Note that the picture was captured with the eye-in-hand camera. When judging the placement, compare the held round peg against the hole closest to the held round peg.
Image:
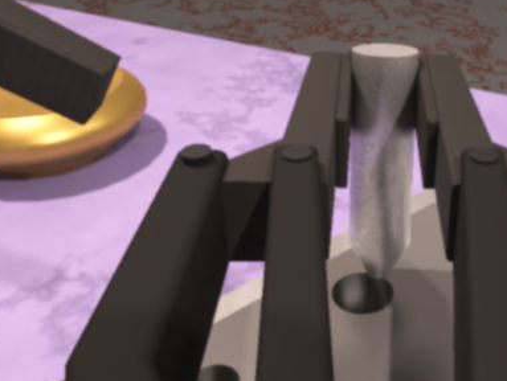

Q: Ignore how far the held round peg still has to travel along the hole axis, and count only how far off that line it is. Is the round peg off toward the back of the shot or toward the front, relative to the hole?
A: Toward the back
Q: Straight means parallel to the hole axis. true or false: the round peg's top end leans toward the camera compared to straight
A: false
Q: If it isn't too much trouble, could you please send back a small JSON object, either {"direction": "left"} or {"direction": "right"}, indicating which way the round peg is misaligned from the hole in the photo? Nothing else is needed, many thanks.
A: {"direction": "right"}
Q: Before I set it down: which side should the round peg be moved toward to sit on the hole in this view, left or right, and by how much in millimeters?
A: Left, 3.6 millimeters
